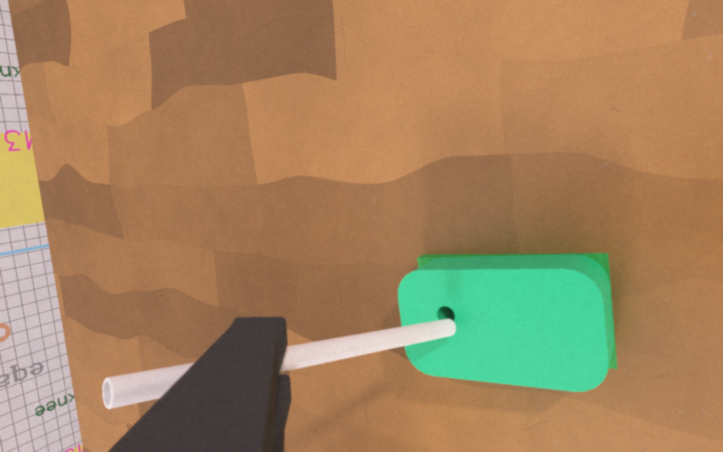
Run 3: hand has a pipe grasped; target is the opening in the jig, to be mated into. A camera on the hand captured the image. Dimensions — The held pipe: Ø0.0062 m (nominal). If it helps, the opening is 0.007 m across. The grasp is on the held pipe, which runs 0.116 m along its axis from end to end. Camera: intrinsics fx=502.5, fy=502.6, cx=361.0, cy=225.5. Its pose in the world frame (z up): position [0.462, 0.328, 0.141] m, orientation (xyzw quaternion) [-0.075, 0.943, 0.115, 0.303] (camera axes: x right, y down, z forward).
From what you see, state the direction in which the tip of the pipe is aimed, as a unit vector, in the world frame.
[-0.20, 0.15, -0.97]

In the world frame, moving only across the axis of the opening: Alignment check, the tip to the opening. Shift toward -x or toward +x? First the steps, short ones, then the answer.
Move to the right ≈ -3.5 mm, along [-0.99, -0.10, -0.09]
Move toward the bottom of the picture ≈ -1.9 mm, along [-0.10, 0.99, 0.01]
x: -3.5 × -0.99 + -1.9 × -0.1 = 3.7 mm
Answer: +x

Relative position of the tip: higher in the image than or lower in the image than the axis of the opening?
Lower

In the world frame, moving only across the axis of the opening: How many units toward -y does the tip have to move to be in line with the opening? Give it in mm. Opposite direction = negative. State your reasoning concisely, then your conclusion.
Move to the right ≈ -3.5 mm, along [-0.99, -0.10, -0.09]
Move toward the bottom of the picture ≈ -1.9 mm, along [-0.10, 0.99, 0.01]
y: -3.5 × -0.1 + -1.9 × 0.99 = -1.5 mm
Answer: +1.5

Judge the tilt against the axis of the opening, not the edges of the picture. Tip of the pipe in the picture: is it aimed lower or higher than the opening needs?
lower

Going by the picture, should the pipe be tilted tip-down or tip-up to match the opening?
tip-up

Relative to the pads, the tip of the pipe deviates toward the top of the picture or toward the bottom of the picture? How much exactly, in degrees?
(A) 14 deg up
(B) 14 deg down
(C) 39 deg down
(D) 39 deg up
B

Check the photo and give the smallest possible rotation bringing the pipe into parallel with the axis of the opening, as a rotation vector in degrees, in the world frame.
[-8, -17, -1]

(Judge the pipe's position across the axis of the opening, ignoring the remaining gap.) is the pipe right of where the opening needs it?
yes

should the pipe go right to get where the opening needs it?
no

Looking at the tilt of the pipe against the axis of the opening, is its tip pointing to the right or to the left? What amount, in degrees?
Right, 16 deg

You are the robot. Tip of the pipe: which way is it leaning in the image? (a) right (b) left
a
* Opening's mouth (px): (445, 315)
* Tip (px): (448, 327)
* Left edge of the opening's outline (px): (436, 313)
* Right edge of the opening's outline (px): (454, 317)
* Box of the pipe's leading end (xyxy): [441, 318, 455, 335]
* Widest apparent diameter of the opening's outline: 19 px
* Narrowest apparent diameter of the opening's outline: 16 px
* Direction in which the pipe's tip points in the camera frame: [0.72, 0.02, 0.69]
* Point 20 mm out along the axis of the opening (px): (423, 334)
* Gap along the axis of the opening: 5.6 mm
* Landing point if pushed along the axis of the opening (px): (454, 322)
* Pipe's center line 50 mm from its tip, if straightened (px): (382, 387)
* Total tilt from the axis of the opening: 18 deg
